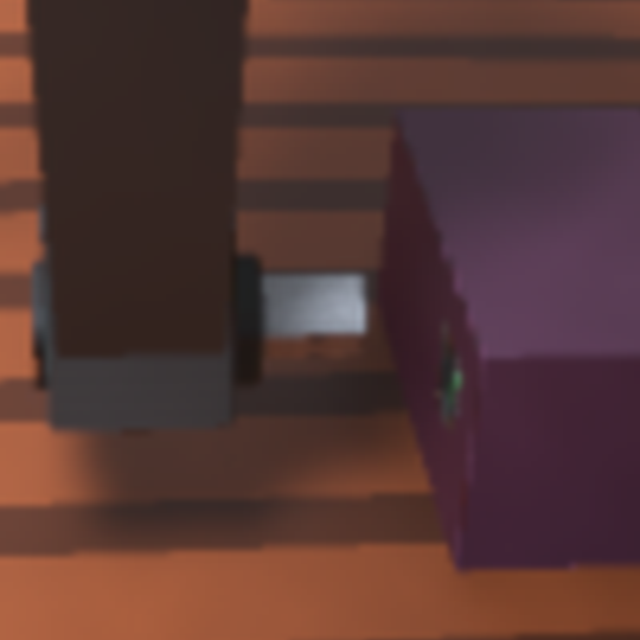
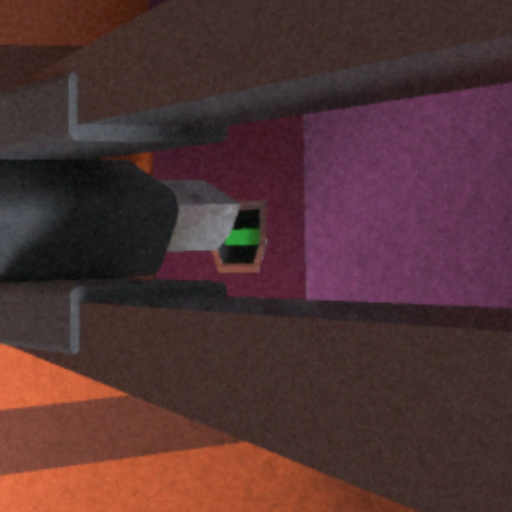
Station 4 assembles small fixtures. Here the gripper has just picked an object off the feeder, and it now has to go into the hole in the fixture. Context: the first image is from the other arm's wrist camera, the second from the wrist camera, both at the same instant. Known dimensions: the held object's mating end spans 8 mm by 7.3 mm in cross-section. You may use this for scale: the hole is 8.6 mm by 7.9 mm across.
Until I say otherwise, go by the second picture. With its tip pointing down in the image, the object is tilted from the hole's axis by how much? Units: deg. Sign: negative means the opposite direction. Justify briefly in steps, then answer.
Tip at (214, 216)
30 mm back along its center line: (19, 219)
If it were straight, that would be at (23, 224)
The difference has a component of 4.8 px up in the image
At about 7.95 px/mm, that's 4.8 / 7.95 = 0.6 mm
Its rear end leans asin(0.6 / 30) = 1° that way, so its tip points down in the image
=> 1
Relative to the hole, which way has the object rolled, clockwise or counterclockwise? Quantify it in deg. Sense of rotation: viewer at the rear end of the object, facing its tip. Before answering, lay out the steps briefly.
Across its tip, its midline runs from (205, 240) to (223, 191)
Matched to the hole, that would run from (214, 243) to (214, 189)
So it's rolled about 27° clockwise
=> 27° clockwise
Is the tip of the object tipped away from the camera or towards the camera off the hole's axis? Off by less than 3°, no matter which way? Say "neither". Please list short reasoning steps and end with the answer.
If it were straight, the object would be seen about 48° from end-on
It's seen about 49° from end-on
Its rear end leans 49 - 48 = 1° away from the camera, so its tip points towards the camera
=> neither
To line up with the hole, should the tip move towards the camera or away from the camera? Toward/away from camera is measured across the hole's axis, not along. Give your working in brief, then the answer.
The second picture: tip at (214, 216), hole at (237, 237)
The first picture: tip at (361, 317), hole at (448, 382)
Let g be the gap along the axis, d the offset away from the second picture's camera, and s the offset downward in the second picture
s ≈ -3.1 mm
In the second picture it looks 2.8 mm out along the axis: 0.73 g + 0.69 d + 0.01 s = 2.8
In the first picture it looks -7.8 mm across the axis (down is positive): 0.83 d + 0.56 s = -7.8
Solving: g = 10.8 mm, d = -7.3 mm
=> away
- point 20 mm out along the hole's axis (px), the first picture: (283, 384)
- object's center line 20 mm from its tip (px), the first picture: (191, 322)
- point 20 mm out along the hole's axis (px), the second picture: (123, 243)
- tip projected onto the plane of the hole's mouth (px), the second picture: (276, 213)
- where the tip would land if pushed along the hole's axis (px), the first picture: (450, 316)
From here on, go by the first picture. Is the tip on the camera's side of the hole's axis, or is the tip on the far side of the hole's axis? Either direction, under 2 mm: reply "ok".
ok
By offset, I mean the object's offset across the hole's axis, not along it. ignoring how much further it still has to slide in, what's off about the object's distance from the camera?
it's too close
